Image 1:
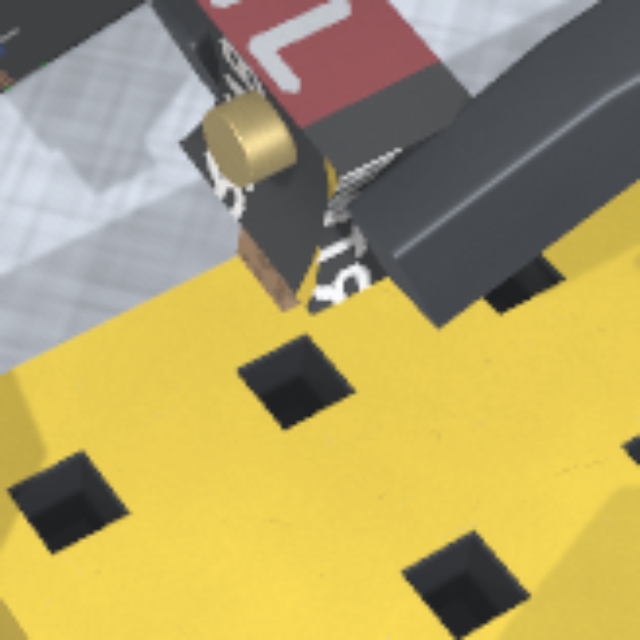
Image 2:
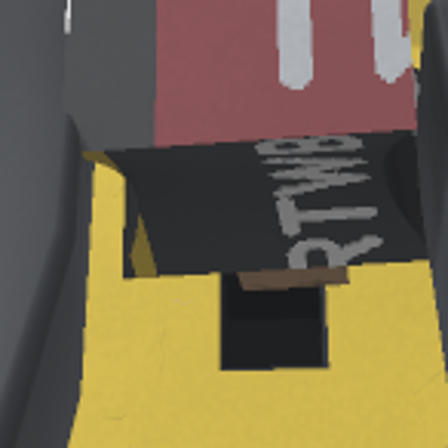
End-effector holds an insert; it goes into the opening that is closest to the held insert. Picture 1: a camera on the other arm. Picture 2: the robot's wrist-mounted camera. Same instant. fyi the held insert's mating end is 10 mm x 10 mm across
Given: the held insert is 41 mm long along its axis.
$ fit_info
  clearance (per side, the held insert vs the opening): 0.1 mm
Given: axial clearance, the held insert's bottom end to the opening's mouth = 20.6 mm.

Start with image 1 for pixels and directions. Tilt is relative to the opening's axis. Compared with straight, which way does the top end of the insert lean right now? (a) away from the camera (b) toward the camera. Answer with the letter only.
b
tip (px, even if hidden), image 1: (293, 267)
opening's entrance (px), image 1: (295, 381)
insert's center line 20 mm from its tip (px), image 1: (312, 171)
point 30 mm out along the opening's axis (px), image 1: (309, 231)
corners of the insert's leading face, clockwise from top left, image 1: (238, 255), (303, 223), (347, 279), (282, 313)
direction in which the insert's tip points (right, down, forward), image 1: [-0.04, 0.54, 0.84]
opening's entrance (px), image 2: (273, 315)
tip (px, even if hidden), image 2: (295, 238)
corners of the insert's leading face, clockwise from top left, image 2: (245, 194), (342, 188), (347, 284), (247, 290)
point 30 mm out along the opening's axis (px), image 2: (267, 198)
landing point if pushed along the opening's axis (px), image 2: (296, 315)
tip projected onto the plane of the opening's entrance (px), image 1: (284, 367)

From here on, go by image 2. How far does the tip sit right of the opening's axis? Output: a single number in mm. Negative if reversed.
2.5

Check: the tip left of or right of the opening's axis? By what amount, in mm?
2.5 mm right
